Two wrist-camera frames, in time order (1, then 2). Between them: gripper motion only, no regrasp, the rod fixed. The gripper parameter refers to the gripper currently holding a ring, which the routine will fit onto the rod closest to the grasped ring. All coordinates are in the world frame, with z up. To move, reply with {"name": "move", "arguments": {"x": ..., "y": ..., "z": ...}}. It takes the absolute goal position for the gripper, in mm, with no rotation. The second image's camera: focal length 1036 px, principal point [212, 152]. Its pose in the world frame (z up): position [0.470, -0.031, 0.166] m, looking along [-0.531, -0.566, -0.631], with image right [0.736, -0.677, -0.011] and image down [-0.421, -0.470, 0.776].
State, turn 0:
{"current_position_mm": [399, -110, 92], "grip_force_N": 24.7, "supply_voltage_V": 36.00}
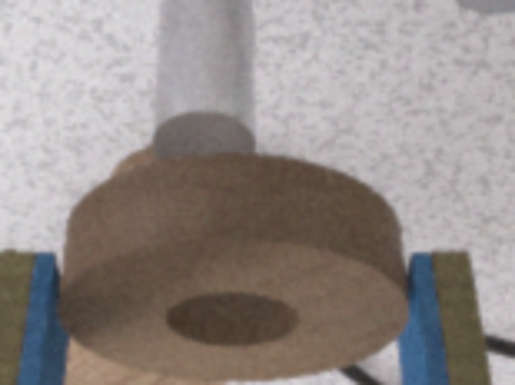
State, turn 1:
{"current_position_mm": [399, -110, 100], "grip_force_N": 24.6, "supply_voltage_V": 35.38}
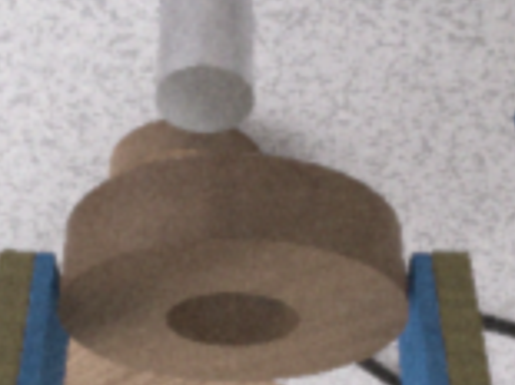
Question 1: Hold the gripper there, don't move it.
{"name": "move", "arguments": {"x": 399, "y": -110, "z": 100}}
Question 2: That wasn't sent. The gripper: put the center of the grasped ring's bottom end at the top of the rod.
{"name": "move", "arguments": {"x": 399, "y": -104, "z": 81}}
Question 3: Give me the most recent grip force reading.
24.6 N
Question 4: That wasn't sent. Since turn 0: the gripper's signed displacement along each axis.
[0, 0, 8]
